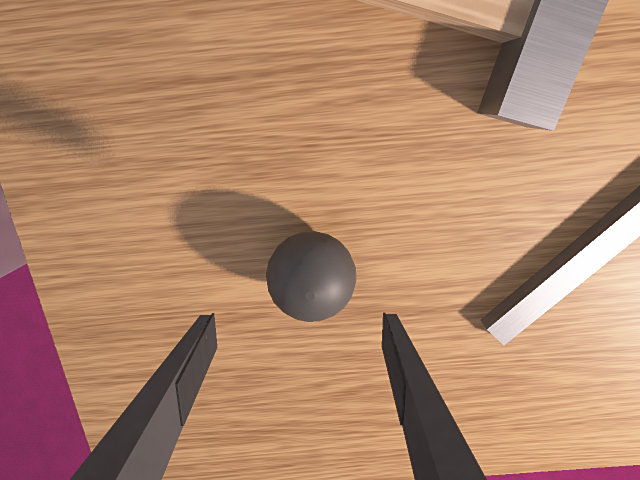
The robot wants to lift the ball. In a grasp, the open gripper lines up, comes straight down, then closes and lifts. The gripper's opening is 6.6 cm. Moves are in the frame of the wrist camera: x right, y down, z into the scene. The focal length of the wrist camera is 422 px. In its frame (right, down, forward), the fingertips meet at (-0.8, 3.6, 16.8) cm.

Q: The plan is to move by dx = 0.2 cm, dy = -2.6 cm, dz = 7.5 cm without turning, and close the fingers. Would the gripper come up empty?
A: No
